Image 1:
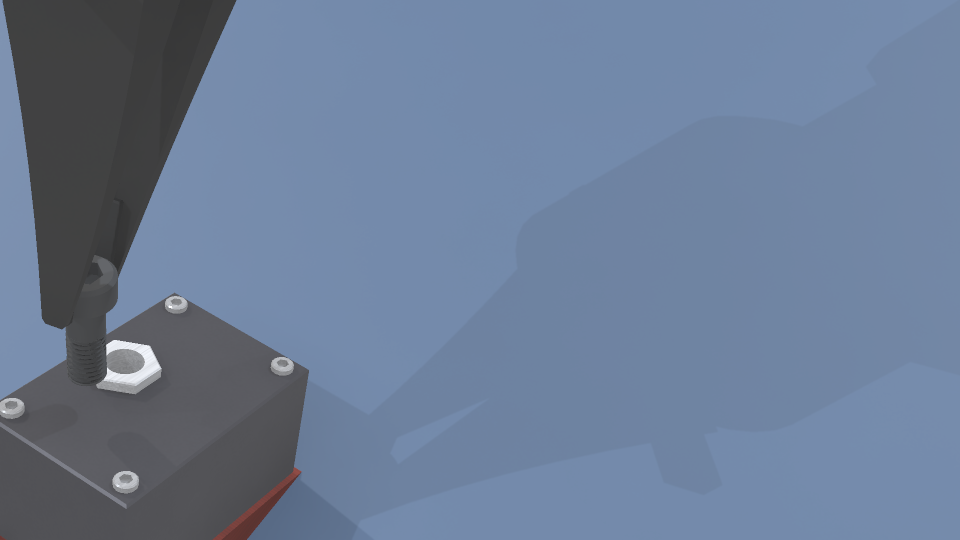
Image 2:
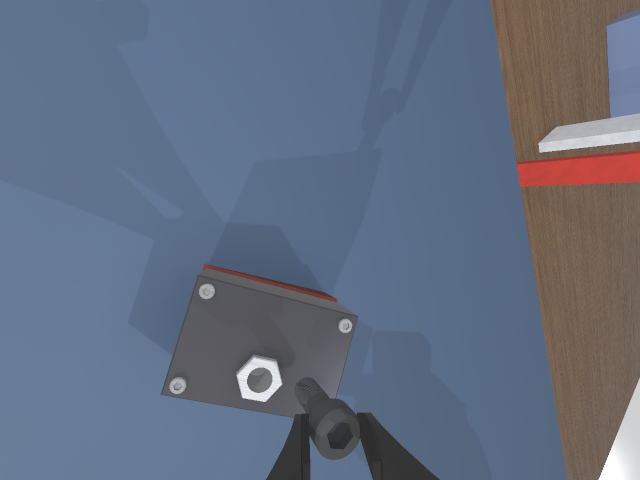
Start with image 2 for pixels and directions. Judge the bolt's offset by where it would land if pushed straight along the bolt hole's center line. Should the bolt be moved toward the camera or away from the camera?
toward the camera
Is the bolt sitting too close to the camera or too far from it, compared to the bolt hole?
Too far
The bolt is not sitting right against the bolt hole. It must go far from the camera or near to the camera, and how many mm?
Near to the camera, by 7 mm.
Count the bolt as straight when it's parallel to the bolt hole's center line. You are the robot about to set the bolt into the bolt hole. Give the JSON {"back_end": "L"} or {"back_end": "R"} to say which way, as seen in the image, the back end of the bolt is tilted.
{"back_end": "R"}
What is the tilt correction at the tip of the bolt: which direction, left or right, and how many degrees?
Right, 6°
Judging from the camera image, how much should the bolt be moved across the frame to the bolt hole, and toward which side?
16 mm toward the left
